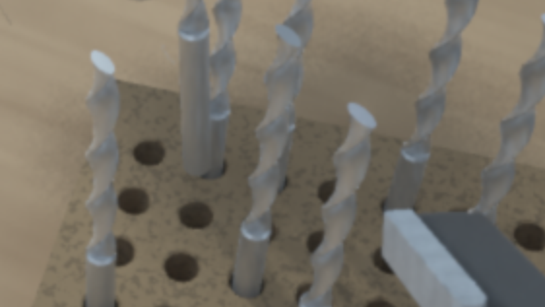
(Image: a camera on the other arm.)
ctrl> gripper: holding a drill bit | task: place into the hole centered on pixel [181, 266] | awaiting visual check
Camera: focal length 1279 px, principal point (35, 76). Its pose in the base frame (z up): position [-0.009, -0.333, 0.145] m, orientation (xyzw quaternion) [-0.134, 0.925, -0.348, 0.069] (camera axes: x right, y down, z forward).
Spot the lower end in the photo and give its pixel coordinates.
(196, 166)

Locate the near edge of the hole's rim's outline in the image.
(180, 281)

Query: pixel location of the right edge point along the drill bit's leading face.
(210, 167)

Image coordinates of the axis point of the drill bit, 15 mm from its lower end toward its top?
(194, 86)

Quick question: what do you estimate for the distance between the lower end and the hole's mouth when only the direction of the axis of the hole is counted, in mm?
6.5

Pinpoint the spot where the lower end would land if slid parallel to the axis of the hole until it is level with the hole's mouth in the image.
(193, 198)

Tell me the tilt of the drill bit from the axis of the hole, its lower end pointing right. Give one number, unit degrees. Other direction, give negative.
+4

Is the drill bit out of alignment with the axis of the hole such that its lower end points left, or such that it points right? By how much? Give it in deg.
4° right

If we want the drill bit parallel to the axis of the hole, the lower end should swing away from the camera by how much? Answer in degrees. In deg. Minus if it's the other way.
-3

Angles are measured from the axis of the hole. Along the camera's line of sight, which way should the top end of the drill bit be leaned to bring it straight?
Away from the camera

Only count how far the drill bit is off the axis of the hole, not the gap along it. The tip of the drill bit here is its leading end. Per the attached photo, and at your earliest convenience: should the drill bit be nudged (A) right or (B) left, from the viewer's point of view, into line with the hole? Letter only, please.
B

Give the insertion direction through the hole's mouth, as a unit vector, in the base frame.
[0.00, 0.00, -1.00]

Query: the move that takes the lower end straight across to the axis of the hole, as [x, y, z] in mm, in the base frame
[-0.8, 9.8, 0.0]

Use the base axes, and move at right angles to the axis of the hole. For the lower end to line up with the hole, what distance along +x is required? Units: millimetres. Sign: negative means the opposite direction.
-0.8

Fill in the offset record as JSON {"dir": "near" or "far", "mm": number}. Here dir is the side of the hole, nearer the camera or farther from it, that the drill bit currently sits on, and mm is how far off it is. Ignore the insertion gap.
{"dir": "far", "mm": 9.8}

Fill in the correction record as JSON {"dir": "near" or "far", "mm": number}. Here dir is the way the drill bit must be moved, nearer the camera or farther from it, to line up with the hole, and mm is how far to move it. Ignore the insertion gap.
{"dir": "near", "mm": 9.8}
